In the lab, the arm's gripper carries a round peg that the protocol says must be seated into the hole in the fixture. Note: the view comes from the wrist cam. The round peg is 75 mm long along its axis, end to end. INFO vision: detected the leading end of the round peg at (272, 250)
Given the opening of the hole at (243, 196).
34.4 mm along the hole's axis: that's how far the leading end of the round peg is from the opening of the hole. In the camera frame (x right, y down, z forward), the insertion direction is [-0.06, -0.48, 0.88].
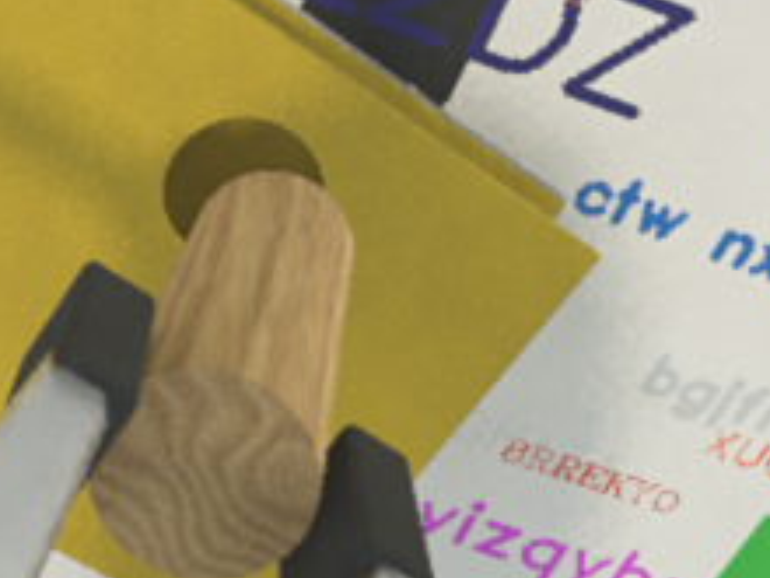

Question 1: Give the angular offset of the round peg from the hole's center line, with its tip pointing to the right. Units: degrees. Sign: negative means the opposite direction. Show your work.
Tip at (272, 250)
50 mm back along its center line: (231, 383)
If it were straight, that would be at (303, 414)
The difference has a component of 64.8 px to the left
At about 8.93 px/mm, that's 64.8 / 8.93 = 7.3 mm
Its rear end leans asin(7.3 / 50) = 8° that way, so its tip points to the right
=> 8
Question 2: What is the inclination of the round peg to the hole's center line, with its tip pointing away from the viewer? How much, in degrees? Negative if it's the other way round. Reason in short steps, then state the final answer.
Tip at (272, 250)
50 mm back along its center line: (231, 383)
If it were straight, that would be at (303, 414)
The difference has a component of 39.8 px toward the viewer
At about 7.94 px/mm, that's 39.8 / 7.94 = 5.0 mm
Its rear end leans asin(5.0 / 50) = 6° that way, so its tip points away from the viewer
=> 6
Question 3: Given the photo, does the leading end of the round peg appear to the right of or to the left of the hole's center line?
right
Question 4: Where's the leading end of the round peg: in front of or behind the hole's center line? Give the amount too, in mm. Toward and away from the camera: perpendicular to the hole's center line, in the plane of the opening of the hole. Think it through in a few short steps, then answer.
Tip at (272, 250), hole at (243, 196)
Gap along the axis ≈ 34.4 mm
Pushed straight in, it lands at (257, 172)
Its miss has a component of 21.3 px toward the viewer
Scale that way ≈ 5.91 px/mm
Offset = 21.3 / 5.91 = 3.6 mm
=> in front, 3.6 mm
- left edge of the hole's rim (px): (163, 210)
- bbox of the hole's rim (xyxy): [162, 116, 324, 272]
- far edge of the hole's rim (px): (256, 270)
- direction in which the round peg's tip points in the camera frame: [0.10, -0.41, 0.91]
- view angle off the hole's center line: 20°
